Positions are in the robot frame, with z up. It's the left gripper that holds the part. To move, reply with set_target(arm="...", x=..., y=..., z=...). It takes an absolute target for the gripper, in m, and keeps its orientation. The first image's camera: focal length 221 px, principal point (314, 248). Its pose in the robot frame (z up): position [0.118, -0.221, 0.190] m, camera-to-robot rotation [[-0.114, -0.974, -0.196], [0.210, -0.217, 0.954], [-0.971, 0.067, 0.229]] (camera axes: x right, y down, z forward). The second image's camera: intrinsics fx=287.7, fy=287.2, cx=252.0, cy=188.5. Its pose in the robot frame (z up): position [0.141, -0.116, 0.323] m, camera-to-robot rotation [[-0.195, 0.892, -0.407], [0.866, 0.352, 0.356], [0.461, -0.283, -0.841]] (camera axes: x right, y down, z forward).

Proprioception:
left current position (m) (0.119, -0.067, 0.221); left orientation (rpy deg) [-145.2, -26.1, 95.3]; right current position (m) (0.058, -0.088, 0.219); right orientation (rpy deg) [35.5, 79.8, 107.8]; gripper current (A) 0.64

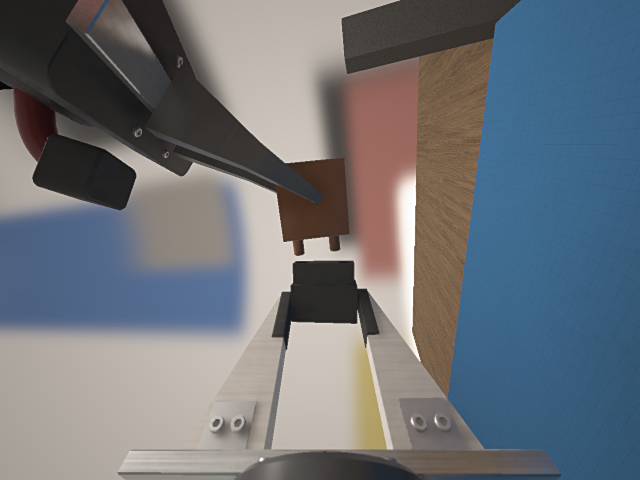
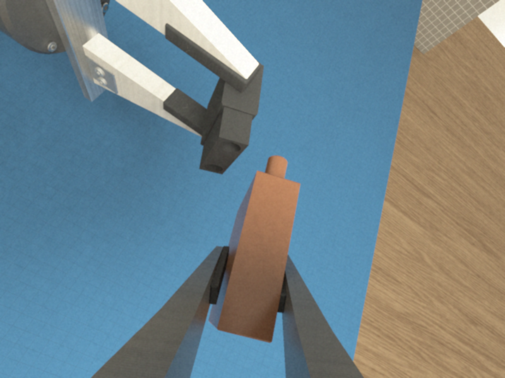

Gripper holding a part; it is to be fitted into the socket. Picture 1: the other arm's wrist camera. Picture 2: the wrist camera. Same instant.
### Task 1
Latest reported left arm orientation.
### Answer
[-145.2, -26.1, 95.3]

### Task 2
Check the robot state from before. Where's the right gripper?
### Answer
(0.058, -0.088, 0.219)

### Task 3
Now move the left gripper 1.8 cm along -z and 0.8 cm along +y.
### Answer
set_target(arm="left", x=0.119, y=-0.059, z=0.203)
